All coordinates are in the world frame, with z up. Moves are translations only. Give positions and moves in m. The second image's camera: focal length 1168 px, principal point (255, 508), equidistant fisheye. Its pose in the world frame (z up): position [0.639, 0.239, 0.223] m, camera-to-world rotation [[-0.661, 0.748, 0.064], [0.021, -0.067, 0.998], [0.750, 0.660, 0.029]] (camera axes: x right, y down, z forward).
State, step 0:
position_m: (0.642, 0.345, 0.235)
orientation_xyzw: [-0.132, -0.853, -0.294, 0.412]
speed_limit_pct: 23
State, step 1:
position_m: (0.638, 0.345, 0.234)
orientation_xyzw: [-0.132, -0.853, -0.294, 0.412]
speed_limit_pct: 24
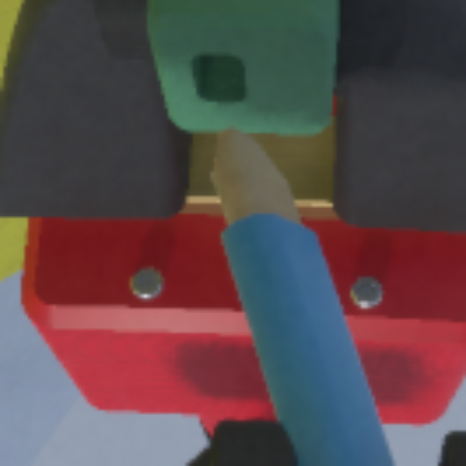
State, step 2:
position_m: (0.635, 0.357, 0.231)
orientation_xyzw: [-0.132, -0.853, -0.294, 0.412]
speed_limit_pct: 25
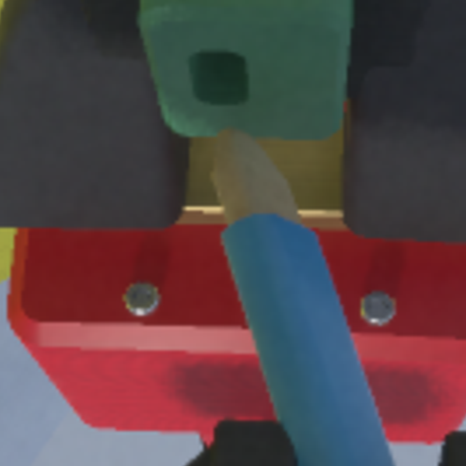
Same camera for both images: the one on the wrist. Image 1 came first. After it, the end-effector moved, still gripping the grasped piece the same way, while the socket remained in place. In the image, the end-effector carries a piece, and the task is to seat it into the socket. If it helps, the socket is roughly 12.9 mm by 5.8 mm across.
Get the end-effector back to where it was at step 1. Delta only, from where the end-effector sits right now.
(0.003, -0.012, 0.003)
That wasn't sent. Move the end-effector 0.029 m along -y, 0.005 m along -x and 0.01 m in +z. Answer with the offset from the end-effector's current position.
(-0.005, -0.029, 0.010)
